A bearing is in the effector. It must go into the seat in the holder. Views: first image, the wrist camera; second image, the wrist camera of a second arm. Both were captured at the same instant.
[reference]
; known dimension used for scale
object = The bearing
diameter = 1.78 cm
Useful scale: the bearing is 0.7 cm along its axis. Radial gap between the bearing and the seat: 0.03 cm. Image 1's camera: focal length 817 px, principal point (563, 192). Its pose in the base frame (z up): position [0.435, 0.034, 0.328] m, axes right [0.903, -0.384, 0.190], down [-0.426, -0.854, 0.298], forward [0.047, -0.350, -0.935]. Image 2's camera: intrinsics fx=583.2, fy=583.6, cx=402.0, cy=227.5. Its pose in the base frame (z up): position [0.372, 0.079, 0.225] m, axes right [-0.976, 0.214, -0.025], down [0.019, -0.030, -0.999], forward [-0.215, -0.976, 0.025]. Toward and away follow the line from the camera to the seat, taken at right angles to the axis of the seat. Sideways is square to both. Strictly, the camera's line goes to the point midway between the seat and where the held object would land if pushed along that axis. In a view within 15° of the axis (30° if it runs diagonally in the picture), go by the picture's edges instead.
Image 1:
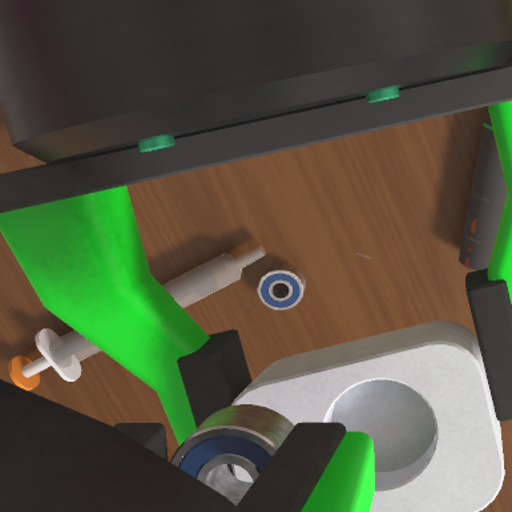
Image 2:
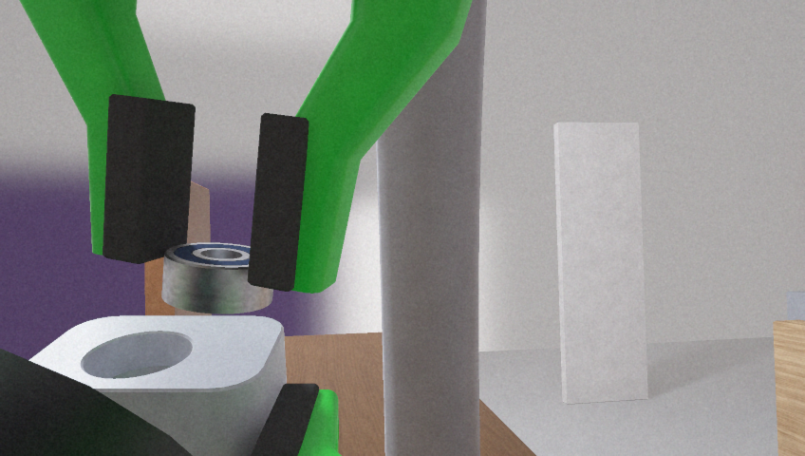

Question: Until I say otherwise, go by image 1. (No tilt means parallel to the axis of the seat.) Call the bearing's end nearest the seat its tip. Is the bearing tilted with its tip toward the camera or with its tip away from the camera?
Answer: It's tilted 8.5° with its tip toward the camera.
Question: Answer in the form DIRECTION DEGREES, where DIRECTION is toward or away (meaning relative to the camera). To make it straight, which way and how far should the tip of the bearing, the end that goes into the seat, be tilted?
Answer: away 8.5
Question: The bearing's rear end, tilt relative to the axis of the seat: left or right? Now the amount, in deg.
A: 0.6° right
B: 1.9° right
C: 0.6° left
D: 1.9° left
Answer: D
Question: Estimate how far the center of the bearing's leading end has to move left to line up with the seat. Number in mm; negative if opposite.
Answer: -16
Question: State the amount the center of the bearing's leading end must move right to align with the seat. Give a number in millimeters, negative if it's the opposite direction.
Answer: 16
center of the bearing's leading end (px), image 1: (249, 461)
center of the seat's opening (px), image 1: (380, 434)
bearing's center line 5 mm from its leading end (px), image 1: (236, 477)
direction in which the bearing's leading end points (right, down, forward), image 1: [-0.01, -0.15, 0.99]
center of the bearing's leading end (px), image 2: (218, 296)
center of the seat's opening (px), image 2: (139, 352)
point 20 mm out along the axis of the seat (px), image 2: (126, 247)
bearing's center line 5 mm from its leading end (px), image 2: (220, 268)
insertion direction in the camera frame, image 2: [0.00, 0.97, 0.25]
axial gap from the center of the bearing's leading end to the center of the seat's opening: 13 mm
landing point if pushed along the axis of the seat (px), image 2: (224, 365)
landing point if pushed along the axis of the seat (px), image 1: (270, 432)
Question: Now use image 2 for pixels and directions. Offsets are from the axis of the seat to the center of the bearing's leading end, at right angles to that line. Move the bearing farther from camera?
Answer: Yes
